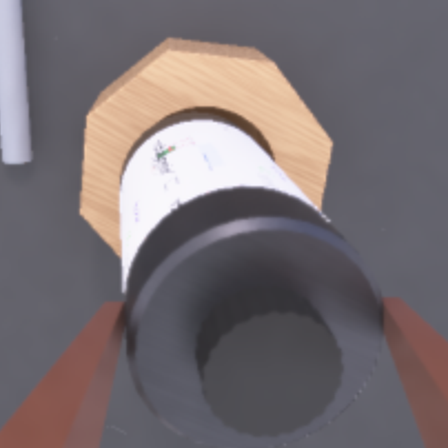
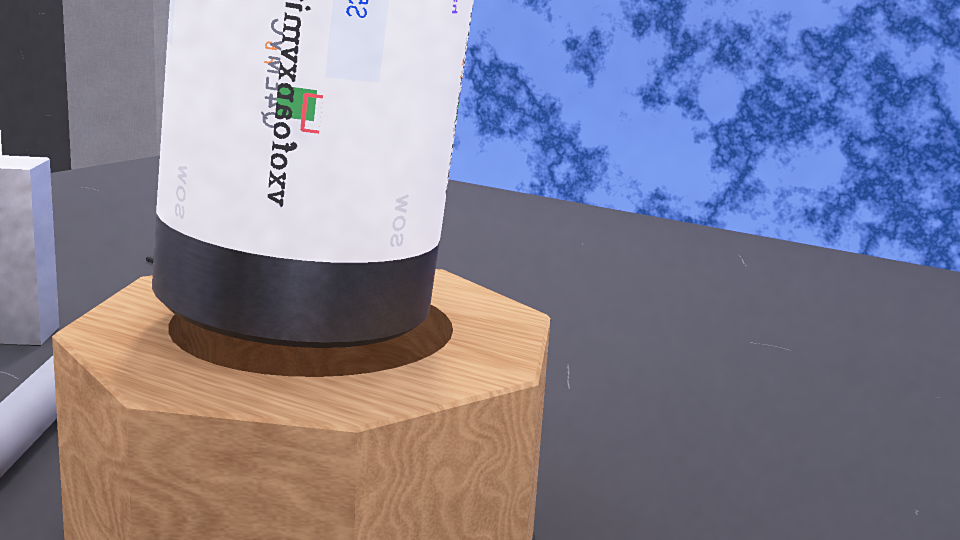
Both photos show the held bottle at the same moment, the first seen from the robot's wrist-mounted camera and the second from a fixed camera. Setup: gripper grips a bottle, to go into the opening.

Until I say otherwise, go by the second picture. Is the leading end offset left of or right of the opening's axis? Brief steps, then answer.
Leading end at [293, 300], opening at [313, 323]
Gap along the axis ≈ 5.2 mm
Pushed straight in, it lands at [293, 322]
Its miss has a component of 20.4 px left
Scale that way ≈ 4.49 px/mm
Offset = 20.4 / 4.49 = 4.5 mm
Answer: Left

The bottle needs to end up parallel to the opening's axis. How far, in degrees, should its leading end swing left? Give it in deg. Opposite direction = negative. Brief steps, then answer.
Leading end at [293, 300]
50 mm back along its center line: [316, 77]
If it were straight, that would be at [295, 75]
The difference has a component of 21.3 px right
At about 4.81 px/mm, that's 21.3 / 4.81 = 4.4 mm
Its tail end leans asin(4.4 / 50) = 5° that way, so its leading end points left
Answer: -5

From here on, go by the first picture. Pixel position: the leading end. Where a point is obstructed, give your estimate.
[193, 183]

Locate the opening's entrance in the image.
[203, 179]

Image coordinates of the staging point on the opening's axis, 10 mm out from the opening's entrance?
[204, 186]

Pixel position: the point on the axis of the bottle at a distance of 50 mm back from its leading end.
[211, 227]

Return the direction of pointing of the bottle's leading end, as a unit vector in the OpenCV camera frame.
[-0.12, -0.29, 0.95]

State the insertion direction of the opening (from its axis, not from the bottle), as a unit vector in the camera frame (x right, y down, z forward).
[-0.04, -0.30, 0.95]

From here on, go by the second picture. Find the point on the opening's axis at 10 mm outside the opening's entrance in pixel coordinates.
[314, 281]

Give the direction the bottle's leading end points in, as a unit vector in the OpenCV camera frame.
[-0.15, 0.95, 0.27]

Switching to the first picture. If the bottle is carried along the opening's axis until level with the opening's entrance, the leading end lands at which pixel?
[192, 180]

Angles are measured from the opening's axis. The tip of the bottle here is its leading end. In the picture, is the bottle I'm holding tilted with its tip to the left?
Yes
